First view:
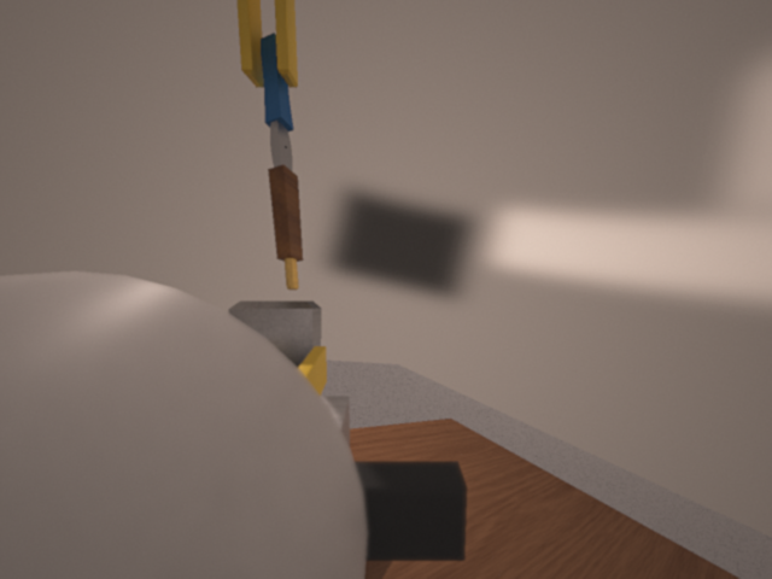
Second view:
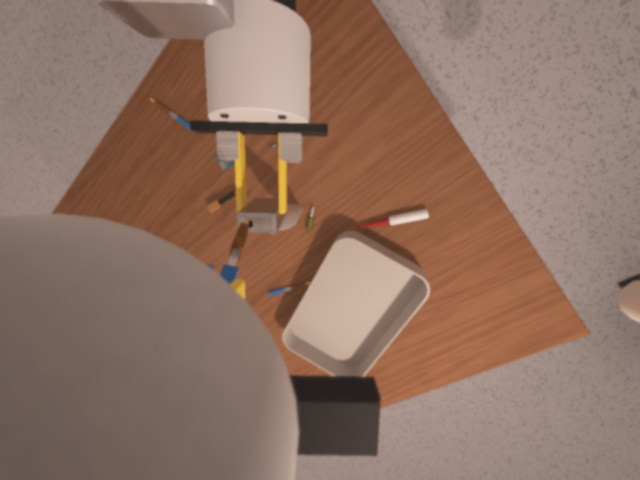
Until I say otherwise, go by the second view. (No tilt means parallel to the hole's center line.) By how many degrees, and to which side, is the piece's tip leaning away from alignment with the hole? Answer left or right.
7 degrees, left
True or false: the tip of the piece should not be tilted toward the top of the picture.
True
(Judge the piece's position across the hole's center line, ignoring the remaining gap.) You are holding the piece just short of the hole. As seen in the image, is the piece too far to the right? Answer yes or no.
No
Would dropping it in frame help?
Yes
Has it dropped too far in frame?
No
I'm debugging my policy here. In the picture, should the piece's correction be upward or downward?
Downward
